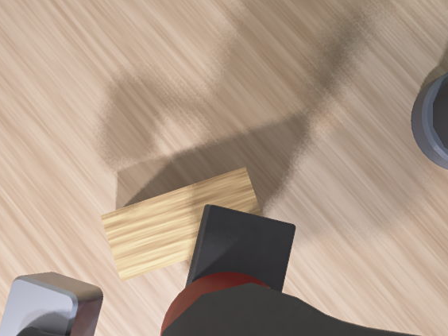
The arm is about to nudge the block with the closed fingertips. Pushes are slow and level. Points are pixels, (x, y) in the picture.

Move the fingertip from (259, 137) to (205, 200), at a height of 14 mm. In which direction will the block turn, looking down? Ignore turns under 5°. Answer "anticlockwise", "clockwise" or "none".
clockwise
